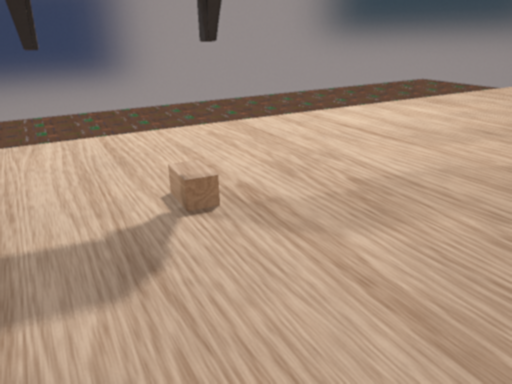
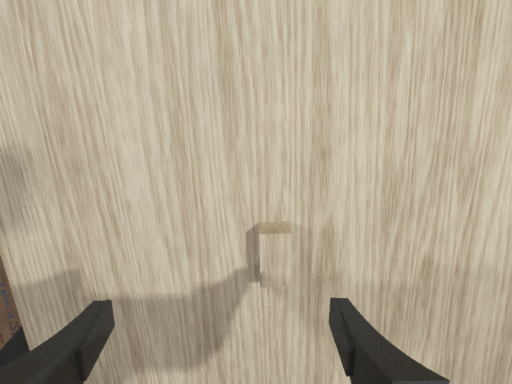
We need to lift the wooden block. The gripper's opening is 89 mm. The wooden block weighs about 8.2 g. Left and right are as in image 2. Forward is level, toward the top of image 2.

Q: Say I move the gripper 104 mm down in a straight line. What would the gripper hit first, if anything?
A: The table
